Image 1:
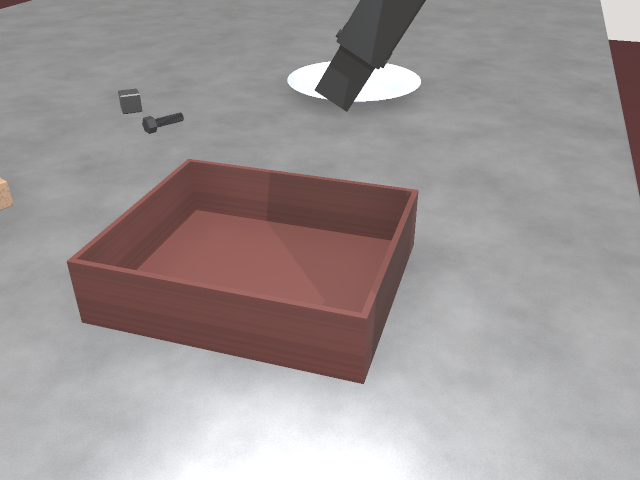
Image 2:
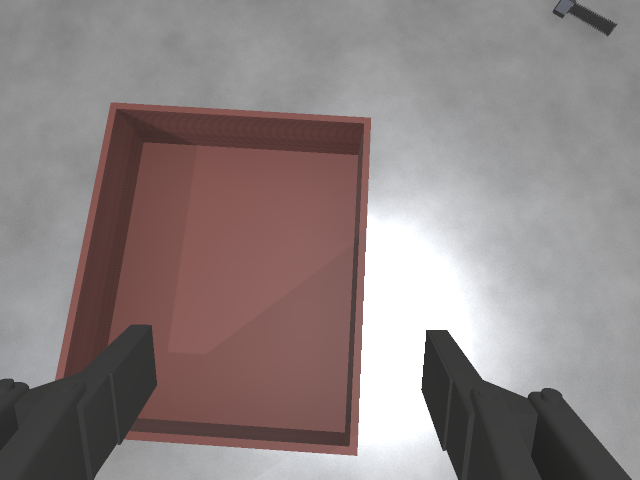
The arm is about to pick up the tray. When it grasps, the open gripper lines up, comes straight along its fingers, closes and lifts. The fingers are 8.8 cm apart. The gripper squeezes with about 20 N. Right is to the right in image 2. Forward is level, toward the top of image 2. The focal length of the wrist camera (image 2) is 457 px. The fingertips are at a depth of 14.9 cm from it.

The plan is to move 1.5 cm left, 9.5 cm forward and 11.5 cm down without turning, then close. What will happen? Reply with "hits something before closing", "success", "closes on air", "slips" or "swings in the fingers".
hits something before closing

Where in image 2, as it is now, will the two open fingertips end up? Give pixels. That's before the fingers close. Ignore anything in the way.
(209, 199) and (350, 201)
